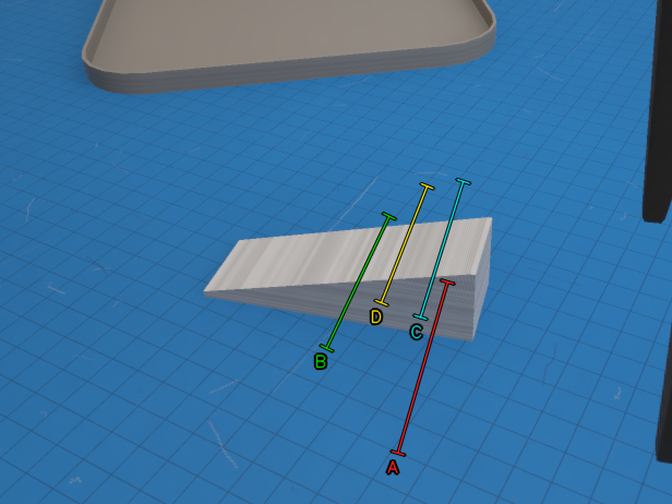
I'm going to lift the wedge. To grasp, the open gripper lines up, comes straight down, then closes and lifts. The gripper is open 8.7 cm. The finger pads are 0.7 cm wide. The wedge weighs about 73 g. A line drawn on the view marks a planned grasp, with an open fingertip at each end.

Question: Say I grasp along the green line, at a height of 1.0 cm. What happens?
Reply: It's held firmly, and lifts cleanly.
